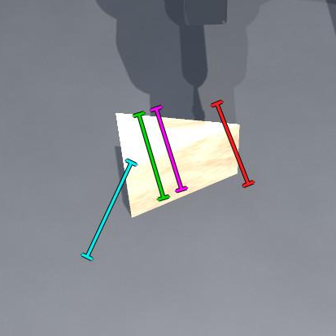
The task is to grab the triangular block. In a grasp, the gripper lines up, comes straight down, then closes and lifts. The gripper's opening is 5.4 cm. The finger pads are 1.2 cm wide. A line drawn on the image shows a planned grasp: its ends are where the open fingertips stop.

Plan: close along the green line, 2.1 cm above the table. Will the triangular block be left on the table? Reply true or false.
false
